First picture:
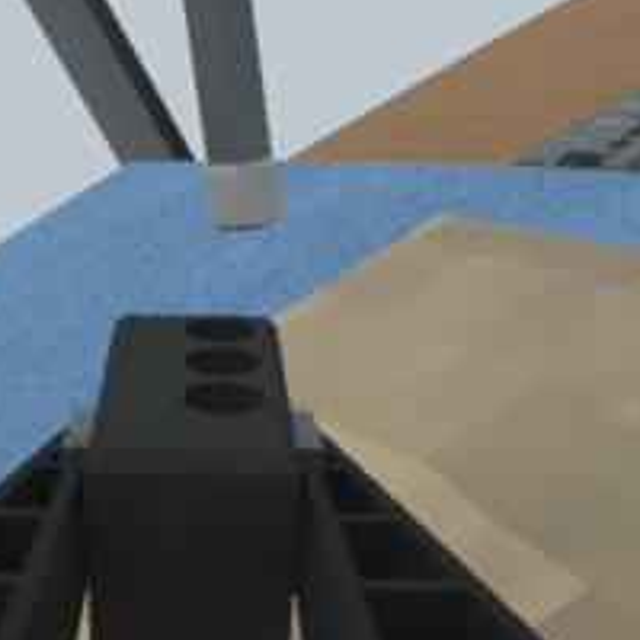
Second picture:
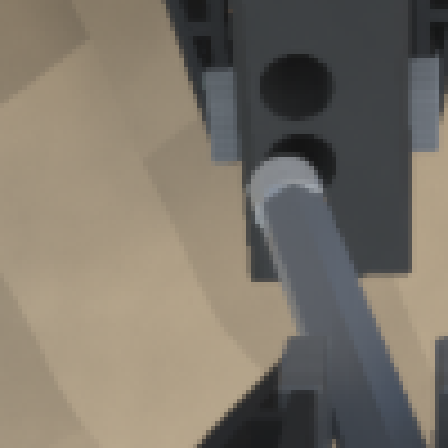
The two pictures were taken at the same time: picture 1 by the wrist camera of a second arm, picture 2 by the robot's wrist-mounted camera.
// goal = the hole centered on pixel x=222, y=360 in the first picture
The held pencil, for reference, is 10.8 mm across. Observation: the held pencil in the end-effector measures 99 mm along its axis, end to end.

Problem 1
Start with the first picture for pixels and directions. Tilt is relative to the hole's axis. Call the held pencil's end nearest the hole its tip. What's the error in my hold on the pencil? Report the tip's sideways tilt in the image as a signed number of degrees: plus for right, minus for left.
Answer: 9°
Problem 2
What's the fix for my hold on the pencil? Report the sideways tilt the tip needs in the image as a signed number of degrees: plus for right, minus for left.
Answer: -9°
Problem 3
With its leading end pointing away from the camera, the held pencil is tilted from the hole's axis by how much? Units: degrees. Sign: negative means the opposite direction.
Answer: 1
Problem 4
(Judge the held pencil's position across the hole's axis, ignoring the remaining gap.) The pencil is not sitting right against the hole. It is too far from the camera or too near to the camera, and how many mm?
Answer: Too near to the camera, by 10.4 mm.
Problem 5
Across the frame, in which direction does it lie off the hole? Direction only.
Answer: right
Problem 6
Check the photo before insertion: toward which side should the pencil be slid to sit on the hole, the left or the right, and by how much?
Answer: The left, 3.4 mm
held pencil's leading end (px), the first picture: (247, 222)
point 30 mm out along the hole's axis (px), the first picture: (226, 180)
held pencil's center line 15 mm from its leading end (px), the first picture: (234, 122)
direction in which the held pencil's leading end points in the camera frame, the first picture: [0.14, 0.88, 0.46]
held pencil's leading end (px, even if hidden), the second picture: (282, 184)
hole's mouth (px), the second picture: (300, 165)
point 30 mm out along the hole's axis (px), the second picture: (305, 253)
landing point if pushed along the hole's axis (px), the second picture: (279, 112)
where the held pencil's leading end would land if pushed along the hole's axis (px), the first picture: (242, 386)
